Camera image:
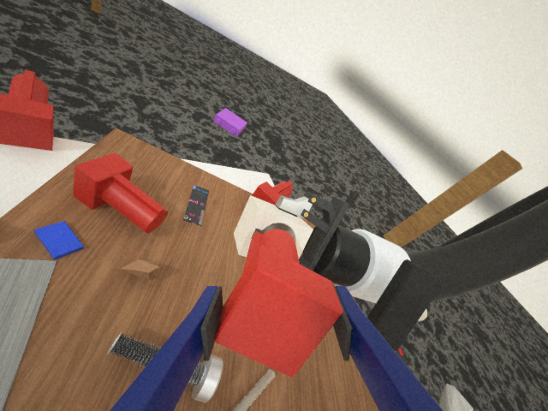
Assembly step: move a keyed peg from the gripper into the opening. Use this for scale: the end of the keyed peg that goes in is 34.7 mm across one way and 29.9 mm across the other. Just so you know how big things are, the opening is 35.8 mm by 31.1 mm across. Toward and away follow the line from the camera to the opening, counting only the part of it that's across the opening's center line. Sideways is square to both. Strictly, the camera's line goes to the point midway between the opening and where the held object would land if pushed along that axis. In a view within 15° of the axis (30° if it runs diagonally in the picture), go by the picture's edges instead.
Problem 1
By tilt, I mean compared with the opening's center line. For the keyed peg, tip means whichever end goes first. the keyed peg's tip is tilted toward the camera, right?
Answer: no
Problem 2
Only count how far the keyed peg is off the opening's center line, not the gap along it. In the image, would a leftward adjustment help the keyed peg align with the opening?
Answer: No
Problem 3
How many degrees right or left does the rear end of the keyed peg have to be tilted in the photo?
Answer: 12° right.
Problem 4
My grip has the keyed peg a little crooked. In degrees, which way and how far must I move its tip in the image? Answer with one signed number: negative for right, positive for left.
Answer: 12°
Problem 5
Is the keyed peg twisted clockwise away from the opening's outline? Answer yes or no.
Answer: Yes
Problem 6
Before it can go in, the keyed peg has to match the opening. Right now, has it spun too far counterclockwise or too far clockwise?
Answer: clockwise
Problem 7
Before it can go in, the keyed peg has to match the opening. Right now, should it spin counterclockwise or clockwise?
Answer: counterclockwise
